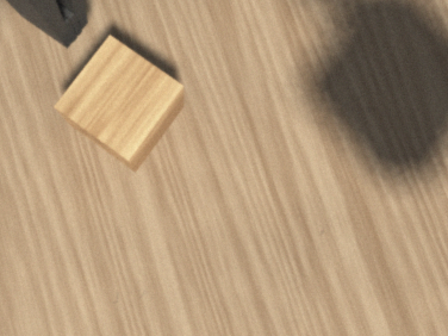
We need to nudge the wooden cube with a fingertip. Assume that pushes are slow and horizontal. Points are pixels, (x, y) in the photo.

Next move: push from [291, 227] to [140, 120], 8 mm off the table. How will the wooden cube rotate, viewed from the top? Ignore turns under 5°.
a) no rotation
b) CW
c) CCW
a

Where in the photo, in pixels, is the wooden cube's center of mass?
[123, 106]
